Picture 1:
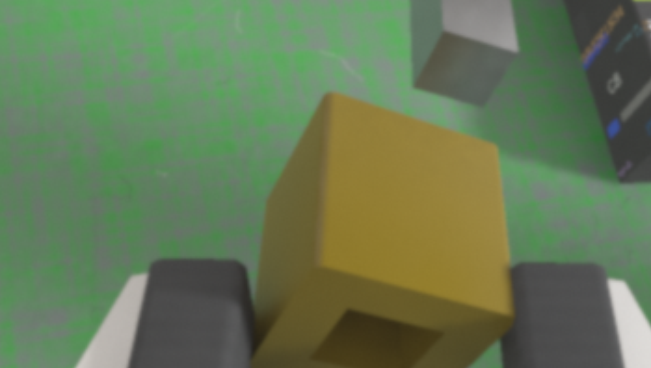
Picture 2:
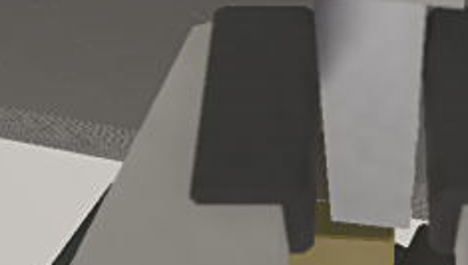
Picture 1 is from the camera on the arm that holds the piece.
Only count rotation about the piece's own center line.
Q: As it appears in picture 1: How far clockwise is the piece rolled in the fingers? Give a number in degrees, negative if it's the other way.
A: 24
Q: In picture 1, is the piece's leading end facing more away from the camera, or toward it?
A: Away
